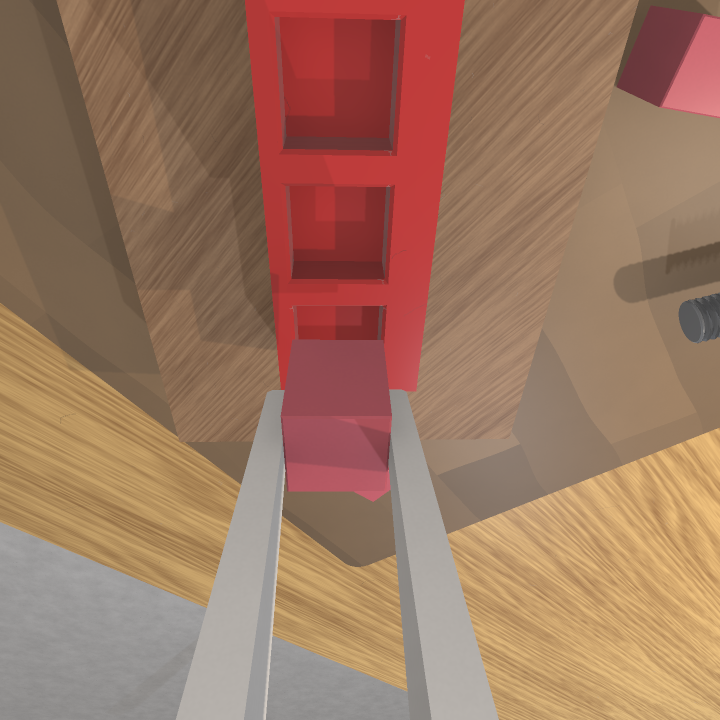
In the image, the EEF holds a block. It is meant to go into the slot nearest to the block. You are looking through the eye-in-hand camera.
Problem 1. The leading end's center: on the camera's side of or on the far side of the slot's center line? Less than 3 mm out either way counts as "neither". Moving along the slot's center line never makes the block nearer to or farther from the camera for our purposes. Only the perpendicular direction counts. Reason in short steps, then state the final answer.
Leading end at (338, 375), slot at (338, 344)
Gap along the axis ≈ 22.6 mm
Pushed straight in, it lands at (337, 331)
Its miss has a component of 13.1 px towards the camera
Scale that way ≈ 2.46 px/mm
Offset = 13.1 / 2.46 = 5.3 mm
Answer: Camera's side
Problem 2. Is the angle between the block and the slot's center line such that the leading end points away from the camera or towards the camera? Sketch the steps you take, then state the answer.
If it were straight, the block would be seen about 40° from end-on
It's seen about 37° from end-on
Its back end leans 40 - 37 = 3° towards the camera, so its leading end points away from the camera
Answer: Away
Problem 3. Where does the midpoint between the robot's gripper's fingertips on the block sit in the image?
(337, 394)
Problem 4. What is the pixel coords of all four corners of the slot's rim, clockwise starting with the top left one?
(292, 307), (383, 307), (378, 376), (297, 377)
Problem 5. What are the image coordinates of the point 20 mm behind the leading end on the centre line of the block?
(337, 421)
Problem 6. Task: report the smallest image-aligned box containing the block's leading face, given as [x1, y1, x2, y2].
[294, 340, 381, 407]
